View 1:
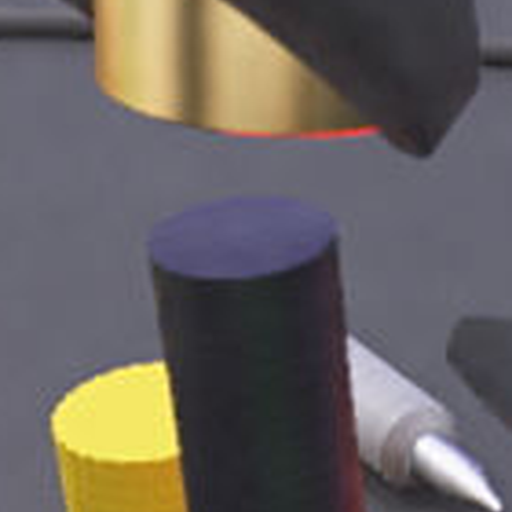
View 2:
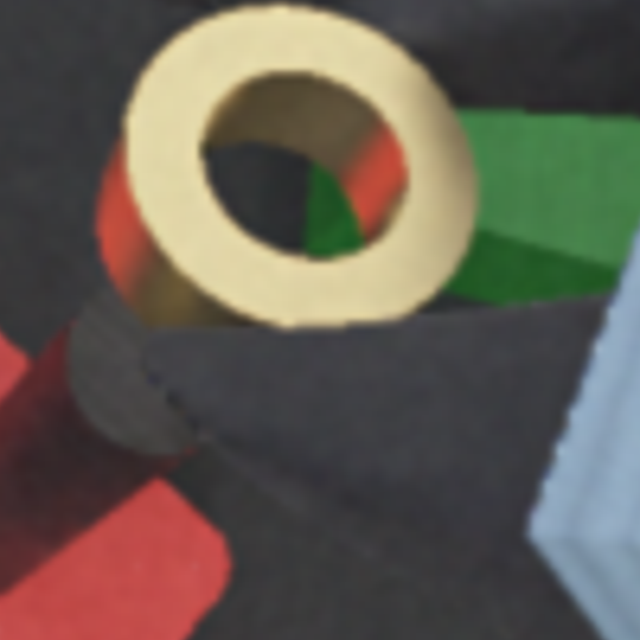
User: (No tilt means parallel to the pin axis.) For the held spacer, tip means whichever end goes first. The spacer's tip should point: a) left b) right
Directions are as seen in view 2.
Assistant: a

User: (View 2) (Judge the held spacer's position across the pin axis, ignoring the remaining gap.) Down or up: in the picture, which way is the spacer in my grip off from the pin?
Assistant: up

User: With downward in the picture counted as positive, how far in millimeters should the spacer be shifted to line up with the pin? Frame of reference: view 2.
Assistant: +6 mm

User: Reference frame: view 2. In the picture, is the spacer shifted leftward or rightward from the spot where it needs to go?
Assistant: It's shifted rightward.

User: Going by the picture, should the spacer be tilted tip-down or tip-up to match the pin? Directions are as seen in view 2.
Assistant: tip-up

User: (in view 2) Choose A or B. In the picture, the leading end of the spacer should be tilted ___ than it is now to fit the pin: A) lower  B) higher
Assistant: B

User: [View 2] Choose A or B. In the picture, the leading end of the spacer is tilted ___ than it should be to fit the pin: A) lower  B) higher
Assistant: A
